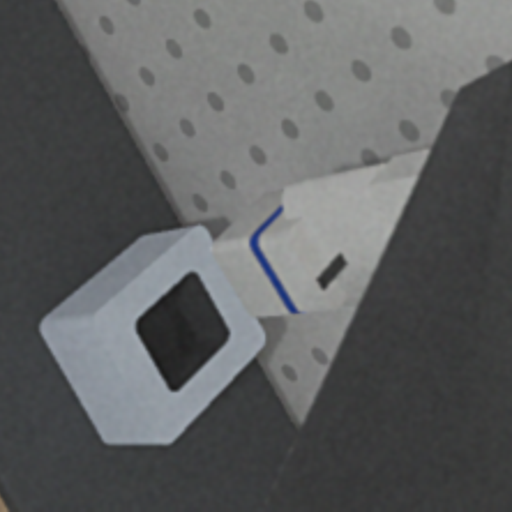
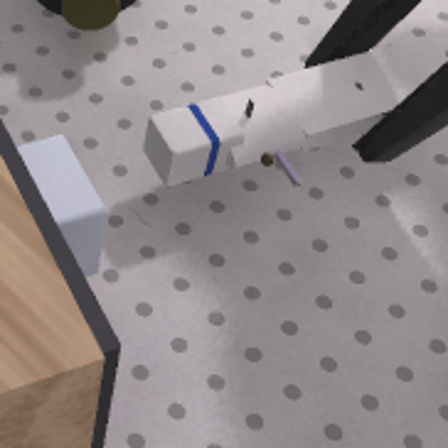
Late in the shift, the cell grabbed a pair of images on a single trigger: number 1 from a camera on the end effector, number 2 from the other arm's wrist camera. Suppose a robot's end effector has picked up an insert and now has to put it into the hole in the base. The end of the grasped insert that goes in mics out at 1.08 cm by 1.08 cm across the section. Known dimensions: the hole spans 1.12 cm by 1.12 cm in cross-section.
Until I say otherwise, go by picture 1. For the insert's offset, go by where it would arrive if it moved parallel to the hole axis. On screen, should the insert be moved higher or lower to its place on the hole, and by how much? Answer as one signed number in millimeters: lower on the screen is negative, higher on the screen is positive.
-8 mm
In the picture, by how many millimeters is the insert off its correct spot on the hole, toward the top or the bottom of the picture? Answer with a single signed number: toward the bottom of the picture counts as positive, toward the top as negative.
-8 mm
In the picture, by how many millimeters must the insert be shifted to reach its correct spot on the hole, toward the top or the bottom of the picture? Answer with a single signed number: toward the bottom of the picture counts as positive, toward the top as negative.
+8 mm
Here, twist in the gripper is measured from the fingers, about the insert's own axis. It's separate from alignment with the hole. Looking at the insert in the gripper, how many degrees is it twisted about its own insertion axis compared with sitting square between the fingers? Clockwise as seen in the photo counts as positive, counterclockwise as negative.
7.6°
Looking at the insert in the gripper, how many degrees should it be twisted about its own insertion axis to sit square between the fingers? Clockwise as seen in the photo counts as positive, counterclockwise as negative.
-7.6°
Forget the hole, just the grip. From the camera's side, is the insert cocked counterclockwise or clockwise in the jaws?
clockwise
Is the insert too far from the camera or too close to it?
Too close to the camera, by 3 mm.
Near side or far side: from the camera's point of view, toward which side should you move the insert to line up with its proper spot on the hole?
Far side
